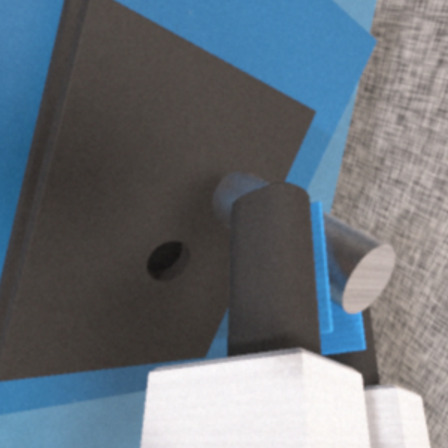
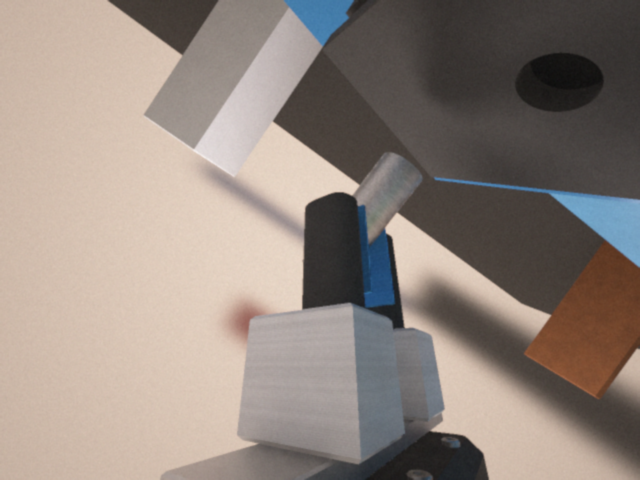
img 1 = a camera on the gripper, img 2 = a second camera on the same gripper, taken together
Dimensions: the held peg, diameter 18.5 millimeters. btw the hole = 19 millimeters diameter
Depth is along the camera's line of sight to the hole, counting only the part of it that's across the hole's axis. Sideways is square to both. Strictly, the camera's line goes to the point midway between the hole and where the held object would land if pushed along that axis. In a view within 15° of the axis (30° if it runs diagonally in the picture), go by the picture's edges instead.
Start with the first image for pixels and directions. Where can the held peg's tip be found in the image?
(236, 198)
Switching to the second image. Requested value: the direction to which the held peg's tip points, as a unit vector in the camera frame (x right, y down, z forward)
[0.61, -0.79, -0.05]
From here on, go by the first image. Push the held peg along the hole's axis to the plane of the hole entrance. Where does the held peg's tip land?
(197, 170)
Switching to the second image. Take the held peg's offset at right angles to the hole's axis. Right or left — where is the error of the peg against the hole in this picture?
Left
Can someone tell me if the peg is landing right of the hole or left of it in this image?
It's landing left of it.
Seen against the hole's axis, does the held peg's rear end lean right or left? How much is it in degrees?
left, 3°
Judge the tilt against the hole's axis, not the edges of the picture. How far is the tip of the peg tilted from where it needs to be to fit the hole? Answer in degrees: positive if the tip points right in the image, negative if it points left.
+3°
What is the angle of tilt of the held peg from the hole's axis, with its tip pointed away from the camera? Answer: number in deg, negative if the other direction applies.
-1
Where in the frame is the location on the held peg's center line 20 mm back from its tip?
(371, 207)
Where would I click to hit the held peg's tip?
(402, 167)
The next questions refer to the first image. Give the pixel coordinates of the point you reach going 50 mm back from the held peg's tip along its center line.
(356, 272)
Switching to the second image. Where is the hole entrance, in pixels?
(554, 85)
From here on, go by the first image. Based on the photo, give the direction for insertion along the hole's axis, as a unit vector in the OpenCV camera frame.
[-0.57, -0.49, 0.66]
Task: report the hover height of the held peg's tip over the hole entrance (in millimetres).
26.7 mm
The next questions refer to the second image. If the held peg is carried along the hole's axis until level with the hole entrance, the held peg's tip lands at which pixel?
(440, 112)
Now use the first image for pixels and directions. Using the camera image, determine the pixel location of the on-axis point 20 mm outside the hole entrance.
(191, 288)
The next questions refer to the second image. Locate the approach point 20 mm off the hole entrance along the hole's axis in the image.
(510, 148)
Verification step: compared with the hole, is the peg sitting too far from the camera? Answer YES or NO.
YES
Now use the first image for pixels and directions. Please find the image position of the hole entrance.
(169, 261)
